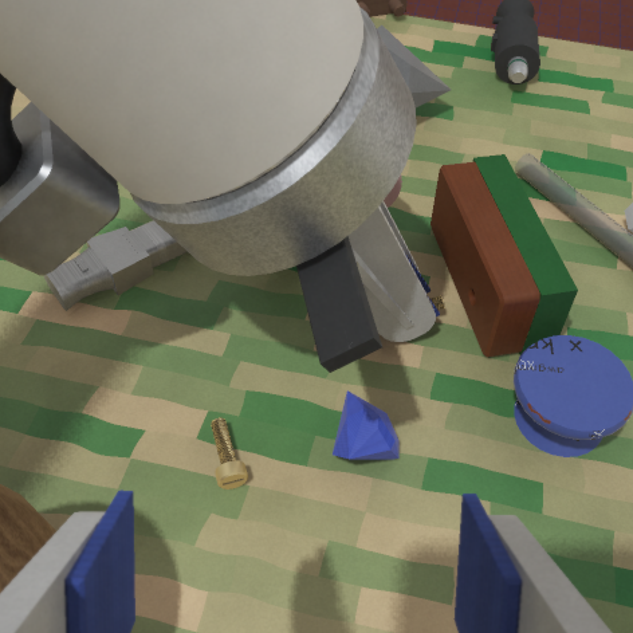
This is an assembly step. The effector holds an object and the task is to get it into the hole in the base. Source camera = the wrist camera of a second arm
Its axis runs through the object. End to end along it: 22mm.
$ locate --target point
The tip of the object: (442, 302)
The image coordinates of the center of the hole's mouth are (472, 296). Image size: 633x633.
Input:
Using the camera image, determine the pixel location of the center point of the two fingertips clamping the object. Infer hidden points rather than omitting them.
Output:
(410, 313)
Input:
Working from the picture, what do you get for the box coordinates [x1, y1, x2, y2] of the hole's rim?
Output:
[469, 289, 474, 304]
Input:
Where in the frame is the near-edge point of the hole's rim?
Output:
(474, 296)
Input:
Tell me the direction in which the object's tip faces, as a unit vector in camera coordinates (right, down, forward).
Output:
[0.97, -0.23, 0.09]
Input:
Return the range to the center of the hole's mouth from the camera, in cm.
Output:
28.4 cm
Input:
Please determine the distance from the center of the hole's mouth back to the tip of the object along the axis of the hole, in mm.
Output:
9.9 mm
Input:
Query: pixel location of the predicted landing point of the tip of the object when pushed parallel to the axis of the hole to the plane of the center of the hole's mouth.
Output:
(468, 298)
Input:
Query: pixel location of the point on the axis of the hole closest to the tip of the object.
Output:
(446, 300)
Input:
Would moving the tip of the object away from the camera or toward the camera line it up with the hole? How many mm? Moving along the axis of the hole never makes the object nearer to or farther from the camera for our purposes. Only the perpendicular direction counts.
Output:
toward, 4.3 mm
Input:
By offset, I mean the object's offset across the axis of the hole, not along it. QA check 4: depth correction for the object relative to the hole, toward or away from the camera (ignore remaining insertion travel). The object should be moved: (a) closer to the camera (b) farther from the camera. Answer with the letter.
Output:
a
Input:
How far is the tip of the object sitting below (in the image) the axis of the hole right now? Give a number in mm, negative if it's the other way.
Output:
0.3
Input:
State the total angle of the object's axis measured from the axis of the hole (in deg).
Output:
7 deg
